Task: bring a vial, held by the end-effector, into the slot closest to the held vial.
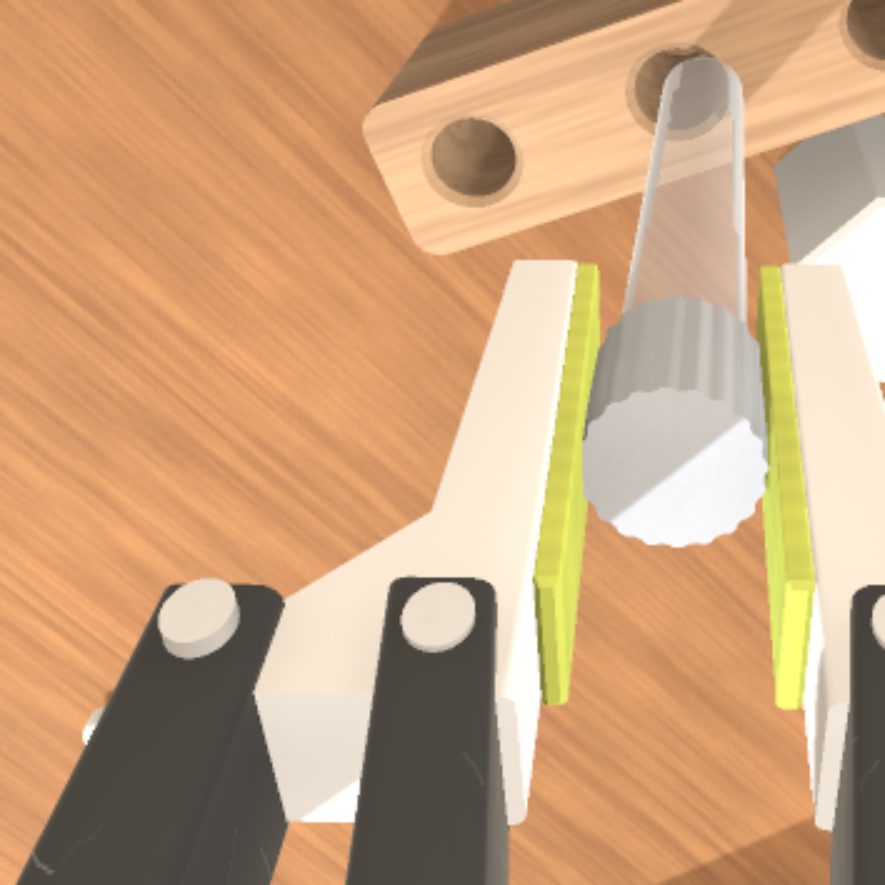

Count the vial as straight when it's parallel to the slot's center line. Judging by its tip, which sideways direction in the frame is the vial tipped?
Right
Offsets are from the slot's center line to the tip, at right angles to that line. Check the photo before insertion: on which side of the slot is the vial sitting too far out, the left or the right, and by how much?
The right, 4.0 mm
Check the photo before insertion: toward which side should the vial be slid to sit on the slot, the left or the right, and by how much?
The left, 4.0 mm
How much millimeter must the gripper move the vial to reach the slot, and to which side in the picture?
4.0 mm to the left
